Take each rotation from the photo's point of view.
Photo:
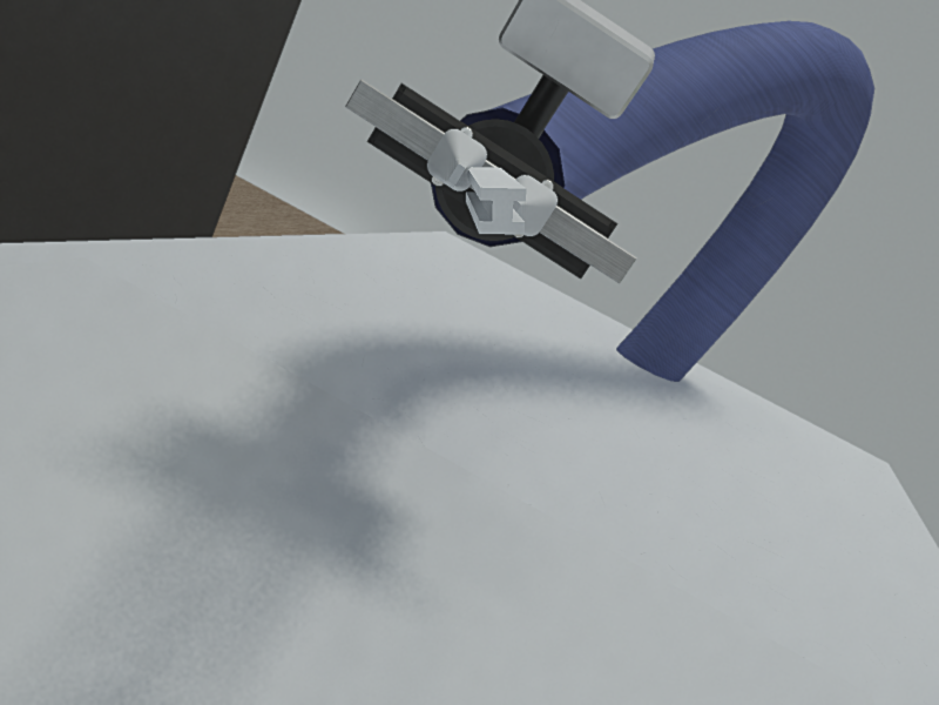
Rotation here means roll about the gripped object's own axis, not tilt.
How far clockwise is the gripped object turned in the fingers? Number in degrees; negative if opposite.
-31
